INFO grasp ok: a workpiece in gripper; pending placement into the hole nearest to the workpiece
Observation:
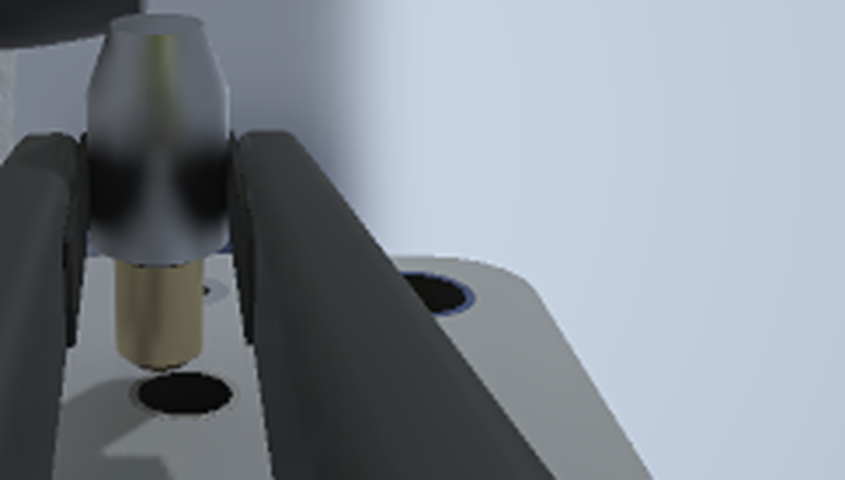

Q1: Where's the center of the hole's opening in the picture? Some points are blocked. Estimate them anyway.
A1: x=184, y=393

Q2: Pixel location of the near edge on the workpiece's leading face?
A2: x=159, y=371

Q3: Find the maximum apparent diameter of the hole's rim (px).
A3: 95 px

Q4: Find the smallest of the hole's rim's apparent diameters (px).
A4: 44 px

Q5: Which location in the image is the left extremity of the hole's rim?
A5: x=137, y=393

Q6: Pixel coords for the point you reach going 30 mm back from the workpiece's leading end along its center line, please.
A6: x=157, y=90

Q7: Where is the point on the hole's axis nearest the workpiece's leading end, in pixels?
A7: x=184, y=369

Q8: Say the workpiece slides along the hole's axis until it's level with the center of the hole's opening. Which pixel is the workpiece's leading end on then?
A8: x=160, y=380

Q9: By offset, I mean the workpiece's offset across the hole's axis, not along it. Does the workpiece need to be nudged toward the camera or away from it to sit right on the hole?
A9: Toward it

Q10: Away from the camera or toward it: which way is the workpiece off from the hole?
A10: away

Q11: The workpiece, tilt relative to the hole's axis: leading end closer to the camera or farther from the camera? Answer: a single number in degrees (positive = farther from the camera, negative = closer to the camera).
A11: +3

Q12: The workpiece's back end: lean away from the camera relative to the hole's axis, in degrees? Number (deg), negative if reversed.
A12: -3
